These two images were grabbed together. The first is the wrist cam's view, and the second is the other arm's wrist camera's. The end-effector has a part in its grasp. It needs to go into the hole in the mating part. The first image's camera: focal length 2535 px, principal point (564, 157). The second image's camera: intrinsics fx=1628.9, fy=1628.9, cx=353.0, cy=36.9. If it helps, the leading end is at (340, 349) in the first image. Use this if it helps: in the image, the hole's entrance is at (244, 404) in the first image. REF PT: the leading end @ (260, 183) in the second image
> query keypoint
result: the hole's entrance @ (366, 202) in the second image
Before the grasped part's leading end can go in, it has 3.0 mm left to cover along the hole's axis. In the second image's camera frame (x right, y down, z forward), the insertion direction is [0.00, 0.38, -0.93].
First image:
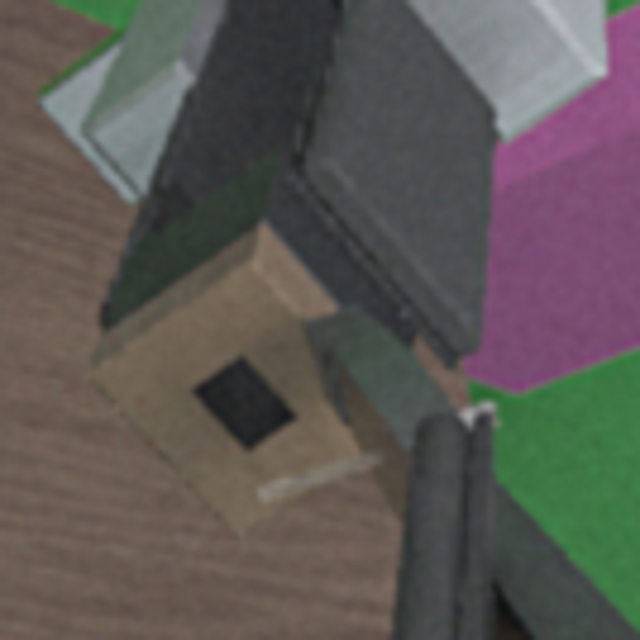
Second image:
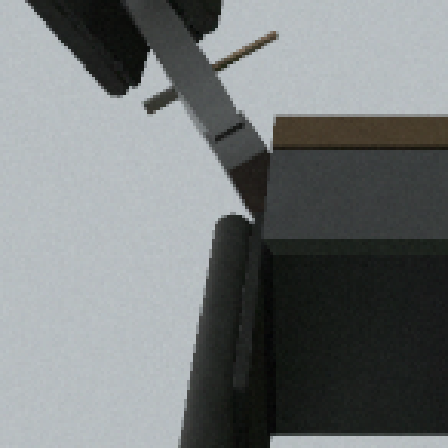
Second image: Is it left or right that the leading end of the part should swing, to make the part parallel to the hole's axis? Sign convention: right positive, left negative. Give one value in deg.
-20
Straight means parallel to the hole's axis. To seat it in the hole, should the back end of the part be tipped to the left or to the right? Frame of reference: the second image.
right
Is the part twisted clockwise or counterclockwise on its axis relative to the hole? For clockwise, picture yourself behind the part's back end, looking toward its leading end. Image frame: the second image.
clockwise
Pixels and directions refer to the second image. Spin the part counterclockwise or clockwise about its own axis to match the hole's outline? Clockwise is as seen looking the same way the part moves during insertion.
counterclockwise
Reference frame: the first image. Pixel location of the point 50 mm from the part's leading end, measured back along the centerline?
(503, 568)
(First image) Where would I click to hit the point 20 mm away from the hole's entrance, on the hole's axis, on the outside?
(210, 540)
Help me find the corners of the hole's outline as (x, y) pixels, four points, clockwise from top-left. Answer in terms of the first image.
(189, 390), (242, 353), (299, 417), (246, 453)
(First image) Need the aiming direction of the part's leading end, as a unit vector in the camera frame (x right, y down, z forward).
[-0.26, -0.17, 0.95]
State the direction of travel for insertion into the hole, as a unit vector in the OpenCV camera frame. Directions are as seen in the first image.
[0.00, -0.38, 0.92]
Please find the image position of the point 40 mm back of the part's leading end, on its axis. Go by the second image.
(161, 32)
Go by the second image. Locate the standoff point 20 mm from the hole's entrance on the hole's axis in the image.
(365, 111)
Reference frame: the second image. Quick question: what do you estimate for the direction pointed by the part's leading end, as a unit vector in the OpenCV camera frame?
[0.33, 0.36, -0.87]
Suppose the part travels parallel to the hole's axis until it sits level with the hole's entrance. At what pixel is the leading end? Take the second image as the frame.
(258, 199)
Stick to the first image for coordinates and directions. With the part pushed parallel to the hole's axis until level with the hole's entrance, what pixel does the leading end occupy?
(343, 330)
